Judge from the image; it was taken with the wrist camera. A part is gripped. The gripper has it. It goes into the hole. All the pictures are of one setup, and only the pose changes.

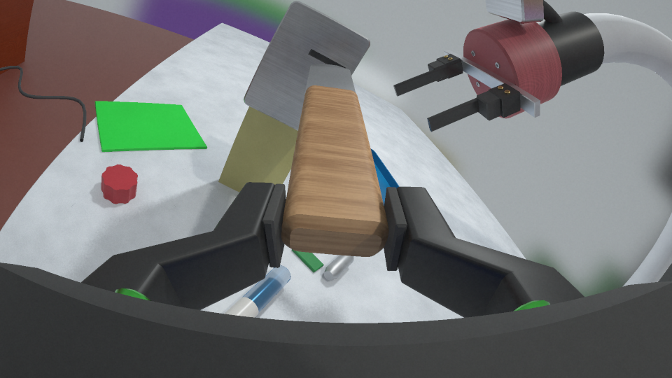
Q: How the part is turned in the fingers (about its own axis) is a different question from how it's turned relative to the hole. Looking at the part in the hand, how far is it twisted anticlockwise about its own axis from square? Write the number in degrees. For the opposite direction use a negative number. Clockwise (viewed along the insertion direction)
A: -8
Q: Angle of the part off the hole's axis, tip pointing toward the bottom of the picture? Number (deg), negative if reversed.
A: -7
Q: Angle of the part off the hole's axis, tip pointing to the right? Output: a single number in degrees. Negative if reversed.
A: -2

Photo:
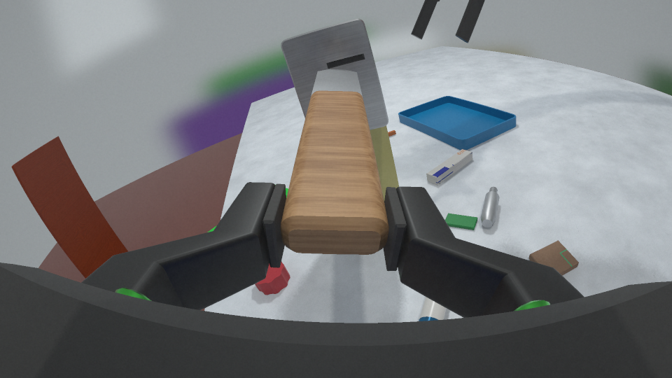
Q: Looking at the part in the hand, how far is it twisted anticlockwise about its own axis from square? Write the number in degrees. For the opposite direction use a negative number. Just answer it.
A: 0
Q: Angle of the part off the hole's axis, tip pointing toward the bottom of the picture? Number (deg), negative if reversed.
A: -6
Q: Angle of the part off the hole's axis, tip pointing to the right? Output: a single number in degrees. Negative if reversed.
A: 0

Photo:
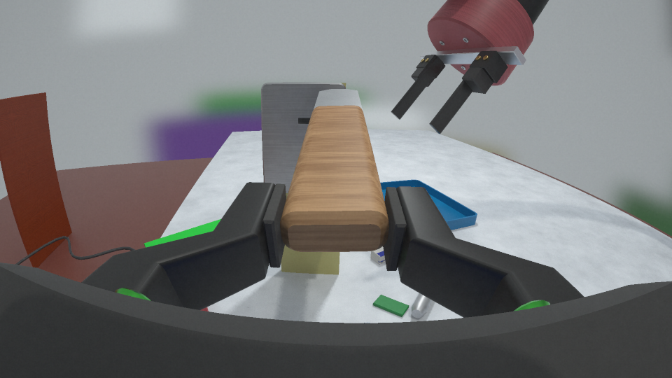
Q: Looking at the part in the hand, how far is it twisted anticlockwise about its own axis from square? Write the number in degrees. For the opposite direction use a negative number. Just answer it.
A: 3
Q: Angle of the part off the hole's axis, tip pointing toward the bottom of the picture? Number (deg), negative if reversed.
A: -11
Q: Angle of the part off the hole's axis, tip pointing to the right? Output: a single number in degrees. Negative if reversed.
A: 0

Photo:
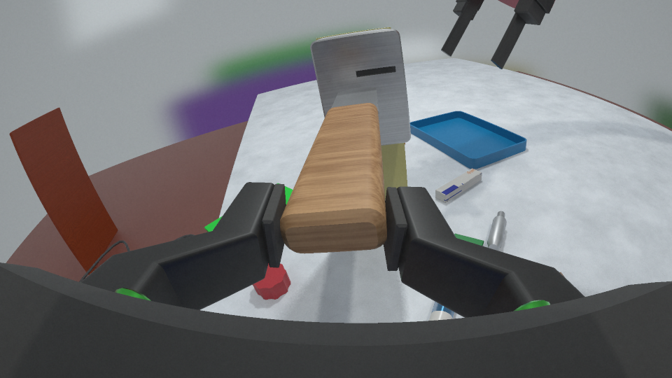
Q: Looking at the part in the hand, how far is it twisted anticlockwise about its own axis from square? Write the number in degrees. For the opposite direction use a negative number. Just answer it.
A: 12
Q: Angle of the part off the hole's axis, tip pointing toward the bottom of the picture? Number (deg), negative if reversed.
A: 0
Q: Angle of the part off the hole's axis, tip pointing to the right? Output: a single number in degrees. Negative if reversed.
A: 3

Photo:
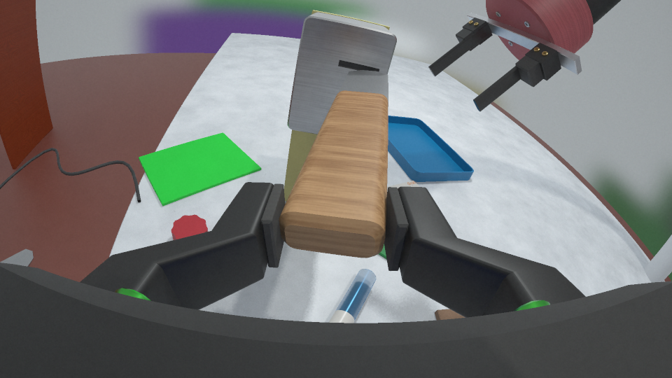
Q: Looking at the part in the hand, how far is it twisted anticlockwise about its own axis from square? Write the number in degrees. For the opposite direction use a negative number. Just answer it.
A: 0
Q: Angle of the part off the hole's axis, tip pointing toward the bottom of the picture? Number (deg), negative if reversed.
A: 0
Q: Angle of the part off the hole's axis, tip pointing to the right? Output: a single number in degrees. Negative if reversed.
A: 7

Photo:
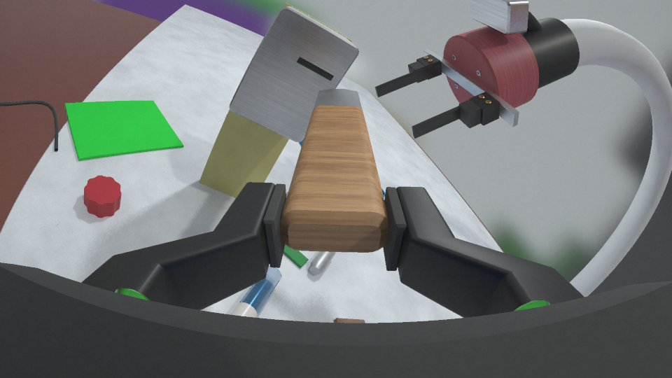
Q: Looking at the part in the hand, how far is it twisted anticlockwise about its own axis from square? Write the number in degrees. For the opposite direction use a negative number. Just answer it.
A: 0
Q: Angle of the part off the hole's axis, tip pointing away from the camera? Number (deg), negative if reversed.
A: 7
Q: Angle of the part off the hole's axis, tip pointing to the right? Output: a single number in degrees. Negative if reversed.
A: 5

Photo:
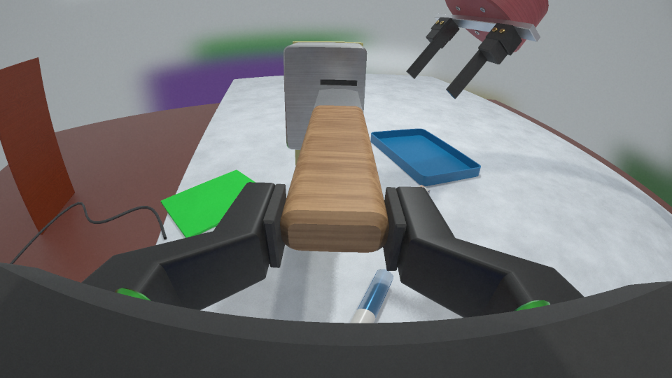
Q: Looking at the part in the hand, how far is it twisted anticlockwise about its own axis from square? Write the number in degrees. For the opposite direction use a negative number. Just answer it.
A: 0
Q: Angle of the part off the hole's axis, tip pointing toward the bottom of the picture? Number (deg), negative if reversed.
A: 0
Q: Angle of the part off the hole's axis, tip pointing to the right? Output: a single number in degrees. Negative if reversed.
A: 0

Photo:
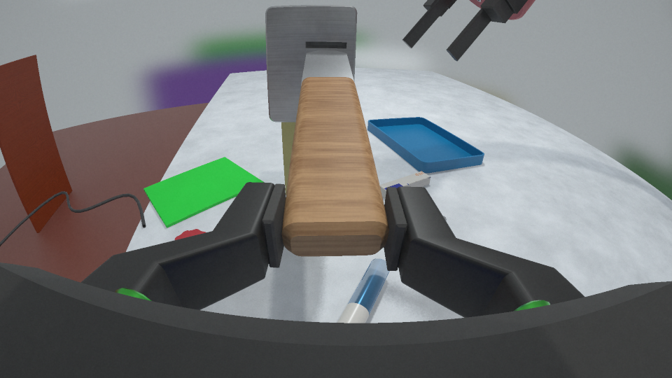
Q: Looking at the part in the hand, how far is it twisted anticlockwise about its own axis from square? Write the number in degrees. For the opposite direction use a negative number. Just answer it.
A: 0
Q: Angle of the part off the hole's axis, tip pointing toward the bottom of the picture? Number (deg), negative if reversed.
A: -11
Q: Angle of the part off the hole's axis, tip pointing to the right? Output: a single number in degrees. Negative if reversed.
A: -3
